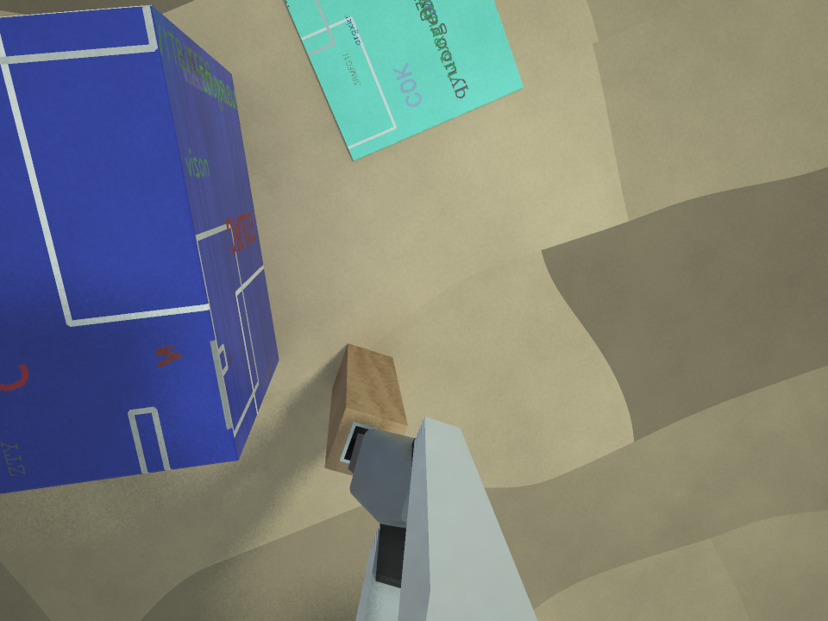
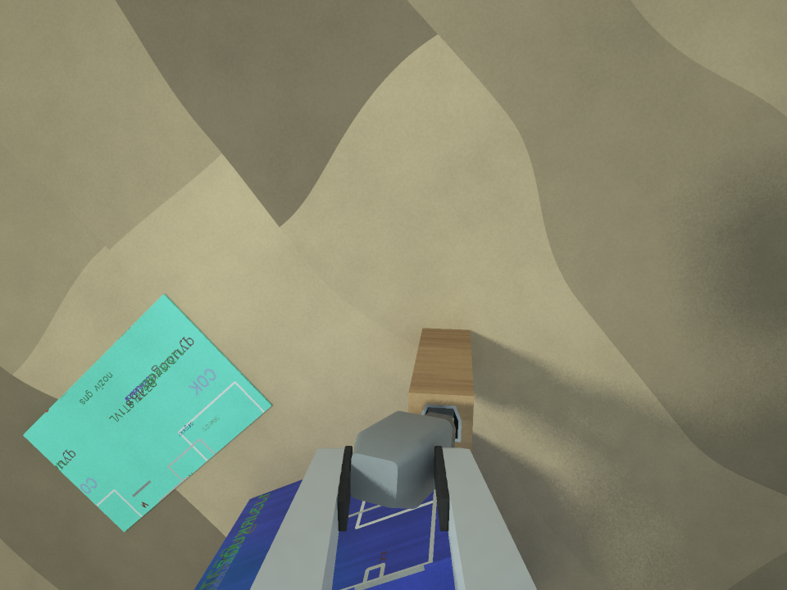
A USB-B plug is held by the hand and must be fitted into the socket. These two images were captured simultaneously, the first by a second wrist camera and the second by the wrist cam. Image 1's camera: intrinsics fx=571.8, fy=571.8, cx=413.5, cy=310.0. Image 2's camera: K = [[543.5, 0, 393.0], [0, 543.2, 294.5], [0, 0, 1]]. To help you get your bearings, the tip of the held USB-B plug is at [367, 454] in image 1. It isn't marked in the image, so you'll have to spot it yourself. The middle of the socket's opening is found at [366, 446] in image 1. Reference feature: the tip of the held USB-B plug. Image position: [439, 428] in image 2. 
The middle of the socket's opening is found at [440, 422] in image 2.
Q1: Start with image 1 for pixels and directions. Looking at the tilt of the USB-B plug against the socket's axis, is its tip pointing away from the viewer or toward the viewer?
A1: away
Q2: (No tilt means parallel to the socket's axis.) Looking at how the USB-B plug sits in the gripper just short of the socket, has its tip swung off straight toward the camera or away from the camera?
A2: Its tip has swung 13° away from the camera.
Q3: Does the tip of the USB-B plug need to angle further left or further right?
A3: Further right
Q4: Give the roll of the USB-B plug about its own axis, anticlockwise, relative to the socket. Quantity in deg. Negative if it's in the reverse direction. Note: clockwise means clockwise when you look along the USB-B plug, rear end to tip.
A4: 0
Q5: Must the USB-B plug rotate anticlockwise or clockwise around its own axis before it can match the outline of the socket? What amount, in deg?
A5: 0°
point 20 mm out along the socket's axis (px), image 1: [368, 493]
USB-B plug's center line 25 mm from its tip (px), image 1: [407, 482]
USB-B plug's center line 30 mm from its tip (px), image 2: [385, 471]
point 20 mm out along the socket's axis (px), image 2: [437, 468]
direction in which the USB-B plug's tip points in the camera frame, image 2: [0.42, -0.04, 0.91]
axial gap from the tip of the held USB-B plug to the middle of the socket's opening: 3.4 mm
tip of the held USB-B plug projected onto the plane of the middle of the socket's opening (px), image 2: [440, 422]
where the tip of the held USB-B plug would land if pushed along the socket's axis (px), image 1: [367, 447]
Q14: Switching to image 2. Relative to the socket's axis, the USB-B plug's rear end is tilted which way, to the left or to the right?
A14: left
